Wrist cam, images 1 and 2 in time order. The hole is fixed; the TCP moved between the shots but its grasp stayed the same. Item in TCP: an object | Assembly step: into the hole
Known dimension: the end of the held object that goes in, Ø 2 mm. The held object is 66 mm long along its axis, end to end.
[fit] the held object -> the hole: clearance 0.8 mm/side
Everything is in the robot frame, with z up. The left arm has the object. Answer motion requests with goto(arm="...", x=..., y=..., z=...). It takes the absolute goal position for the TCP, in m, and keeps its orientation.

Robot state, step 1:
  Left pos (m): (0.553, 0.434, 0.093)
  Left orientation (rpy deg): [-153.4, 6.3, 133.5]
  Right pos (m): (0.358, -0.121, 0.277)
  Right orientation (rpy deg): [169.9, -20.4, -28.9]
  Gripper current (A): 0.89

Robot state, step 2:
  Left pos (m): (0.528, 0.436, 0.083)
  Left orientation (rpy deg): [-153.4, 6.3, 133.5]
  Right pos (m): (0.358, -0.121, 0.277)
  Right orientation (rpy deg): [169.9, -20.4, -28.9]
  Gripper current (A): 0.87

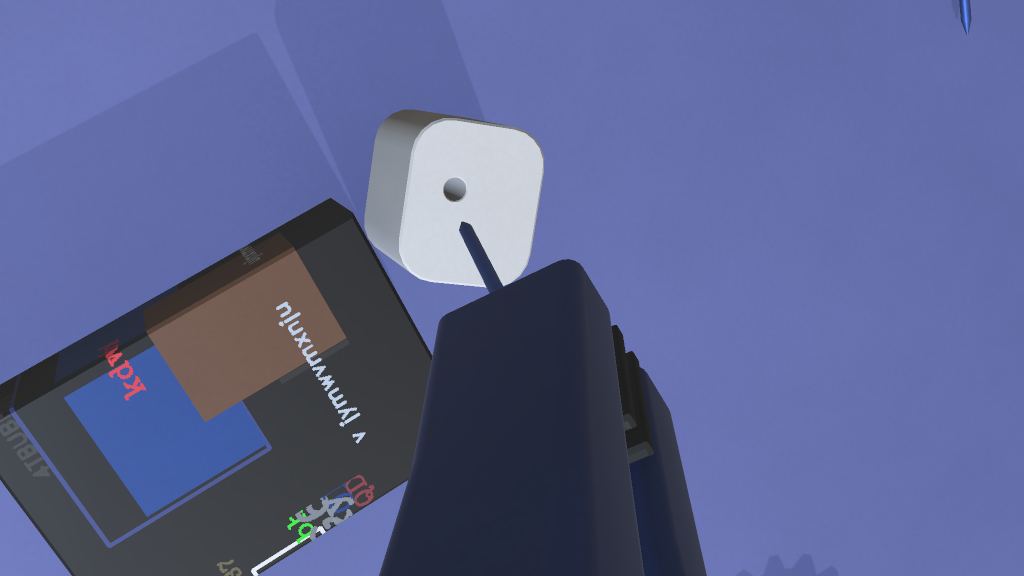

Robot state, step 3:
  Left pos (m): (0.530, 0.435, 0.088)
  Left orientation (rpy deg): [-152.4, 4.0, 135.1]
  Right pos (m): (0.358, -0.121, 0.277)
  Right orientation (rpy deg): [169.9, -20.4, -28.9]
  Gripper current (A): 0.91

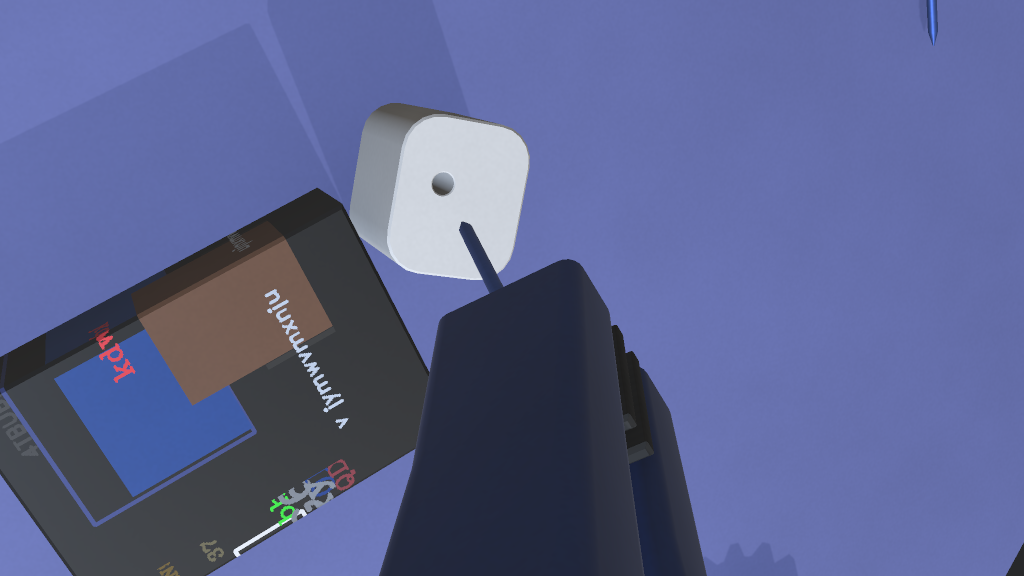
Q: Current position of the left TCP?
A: (0.530, 0.435, 0.088)
